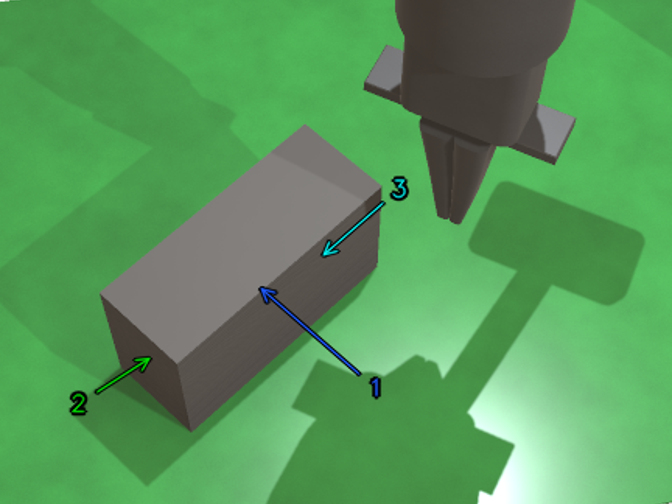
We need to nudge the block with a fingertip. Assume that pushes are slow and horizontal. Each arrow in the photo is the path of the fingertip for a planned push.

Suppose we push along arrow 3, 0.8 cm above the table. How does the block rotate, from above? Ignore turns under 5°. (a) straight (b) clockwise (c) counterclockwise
a
